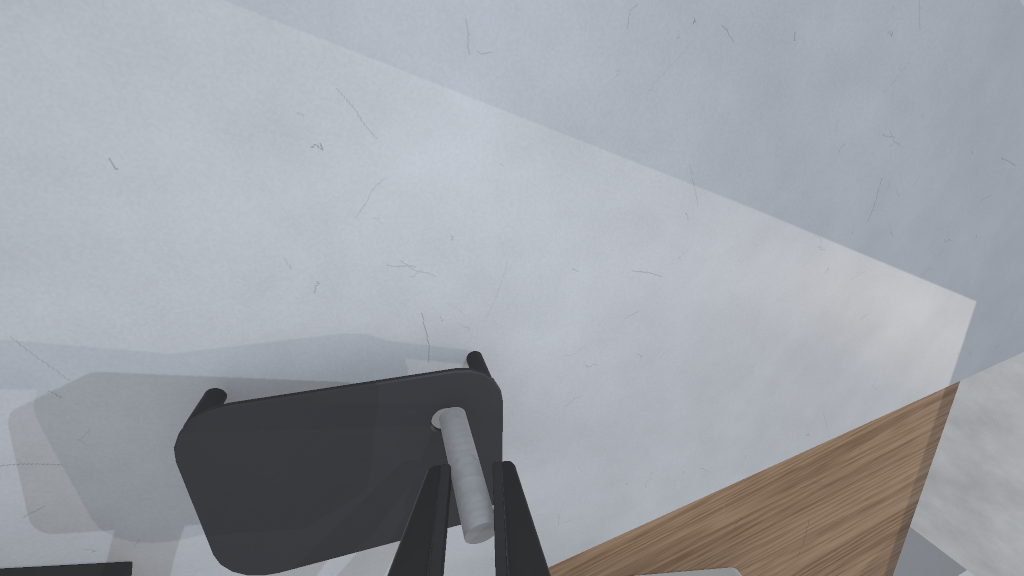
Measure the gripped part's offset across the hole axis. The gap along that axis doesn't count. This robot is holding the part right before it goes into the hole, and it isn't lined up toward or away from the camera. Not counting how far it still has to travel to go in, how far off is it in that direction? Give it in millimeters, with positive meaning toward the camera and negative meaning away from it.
+1.4 mm

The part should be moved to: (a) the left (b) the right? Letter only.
a

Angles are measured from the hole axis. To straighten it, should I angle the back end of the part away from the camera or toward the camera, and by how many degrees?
Toward the camera, 9 degrees
